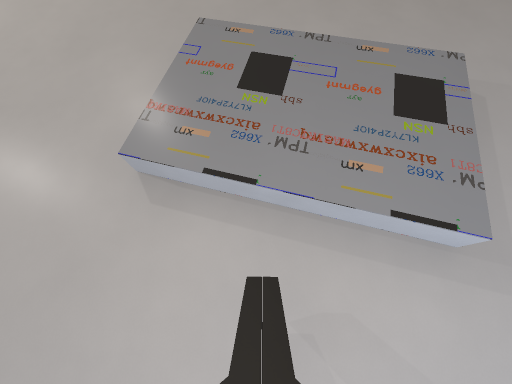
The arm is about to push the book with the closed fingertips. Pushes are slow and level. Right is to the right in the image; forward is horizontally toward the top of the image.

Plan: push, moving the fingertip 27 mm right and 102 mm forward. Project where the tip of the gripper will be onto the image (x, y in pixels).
(300, 125)

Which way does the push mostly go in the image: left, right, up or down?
up

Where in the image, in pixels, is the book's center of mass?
(303, 111)

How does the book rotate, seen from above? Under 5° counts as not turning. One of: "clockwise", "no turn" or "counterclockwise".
no turn

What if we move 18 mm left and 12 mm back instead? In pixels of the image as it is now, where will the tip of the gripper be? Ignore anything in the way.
(224, 318)
